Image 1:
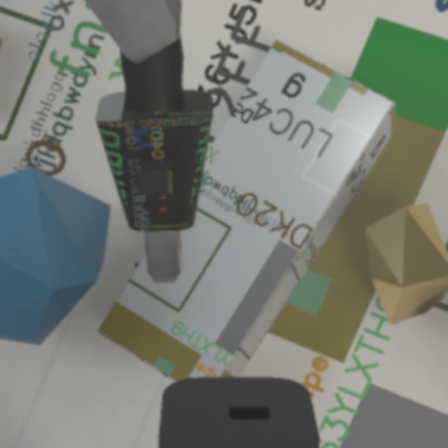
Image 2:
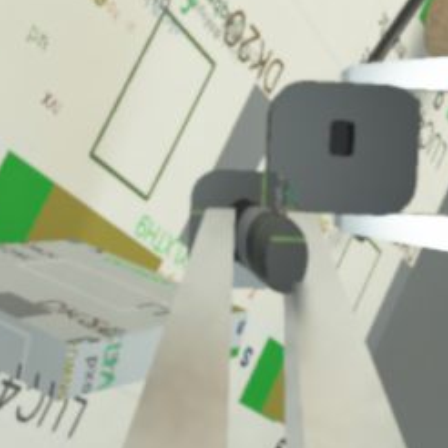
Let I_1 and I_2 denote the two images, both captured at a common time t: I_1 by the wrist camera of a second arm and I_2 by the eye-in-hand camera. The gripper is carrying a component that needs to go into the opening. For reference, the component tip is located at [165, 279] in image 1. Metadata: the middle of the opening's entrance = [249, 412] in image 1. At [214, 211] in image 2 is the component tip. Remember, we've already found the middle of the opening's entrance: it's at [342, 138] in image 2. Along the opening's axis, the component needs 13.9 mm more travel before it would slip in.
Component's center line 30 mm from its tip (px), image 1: [154, 98]
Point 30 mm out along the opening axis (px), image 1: [254, 222]
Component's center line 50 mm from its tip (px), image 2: [271, 248]
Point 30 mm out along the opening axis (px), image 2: [362, 137]
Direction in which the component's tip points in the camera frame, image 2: [-0.14, -0.09, 0.99]
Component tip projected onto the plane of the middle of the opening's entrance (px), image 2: [215, 207]
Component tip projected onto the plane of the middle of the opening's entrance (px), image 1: [167, 354]

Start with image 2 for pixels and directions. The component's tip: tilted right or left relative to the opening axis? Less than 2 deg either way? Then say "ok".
Left

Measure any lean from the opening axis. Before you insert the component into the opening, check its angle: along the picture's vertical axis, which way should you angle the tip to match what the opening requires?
Down

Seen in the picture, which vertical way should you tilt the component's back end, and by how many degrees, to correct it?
Up, 2°

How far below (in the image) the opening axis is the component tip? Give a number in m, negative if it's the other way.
0.013

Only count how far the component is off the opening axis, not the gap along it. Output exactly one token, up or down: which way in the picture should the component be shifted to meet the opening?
up

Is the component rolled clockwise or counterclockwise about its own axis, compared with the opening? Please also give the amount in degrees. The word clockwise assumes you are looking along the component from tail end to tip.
0 deg

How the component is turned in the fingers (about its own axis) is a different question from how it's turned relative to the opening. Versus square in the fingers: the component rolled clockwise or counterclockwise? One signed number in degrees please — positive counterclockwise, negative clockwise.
0

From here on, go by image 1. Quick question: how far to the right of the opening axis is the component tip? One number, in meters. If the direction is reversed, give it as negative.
-0.014

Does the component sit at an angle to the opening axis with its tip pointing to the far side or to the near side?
Far side
